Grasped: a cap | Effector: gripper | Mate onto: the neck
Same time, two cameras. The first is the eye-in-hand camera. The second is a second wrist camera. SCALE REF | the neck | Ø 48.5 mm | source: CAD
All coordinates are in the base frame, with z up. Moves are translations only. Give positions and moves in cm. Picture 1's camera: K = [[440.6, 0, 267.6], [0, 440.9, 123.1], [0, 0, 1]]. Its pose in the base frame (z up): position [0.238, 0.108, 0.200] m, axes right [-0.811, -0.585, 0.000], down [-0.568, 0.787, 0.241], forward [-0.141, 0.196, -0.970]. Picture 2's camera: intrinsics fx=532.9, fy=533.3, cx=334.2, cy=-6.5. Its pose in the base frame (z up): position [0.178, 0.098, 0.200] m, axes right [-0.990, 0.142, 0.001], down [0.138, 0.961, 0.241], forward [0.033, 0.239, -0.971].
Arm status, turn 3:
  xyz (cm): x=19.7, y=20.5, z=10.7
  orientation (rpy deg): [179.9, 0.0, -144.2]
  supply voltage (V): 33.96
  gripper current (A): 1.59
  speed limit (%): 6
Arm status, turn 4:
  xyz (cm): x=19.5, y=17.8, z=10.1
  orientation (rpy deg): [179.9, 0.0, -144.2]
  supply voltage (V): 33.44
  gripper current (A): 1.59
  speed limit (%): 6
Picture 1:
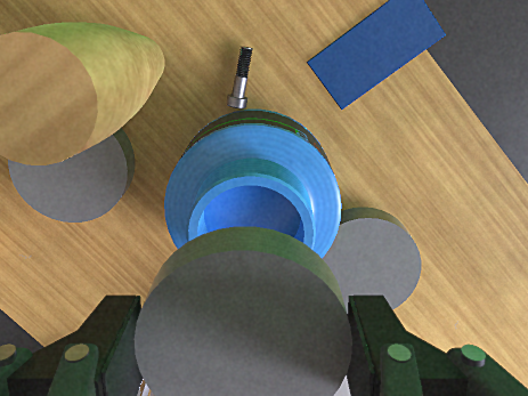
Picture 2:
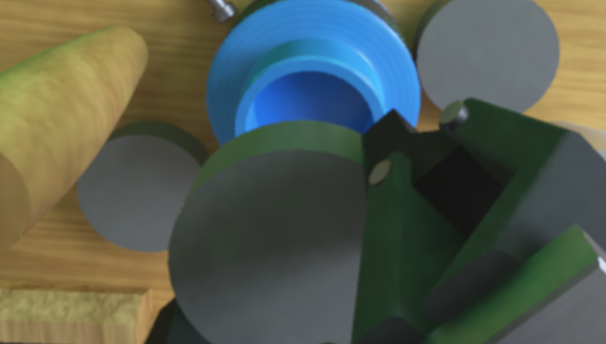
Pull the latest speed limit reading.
6%
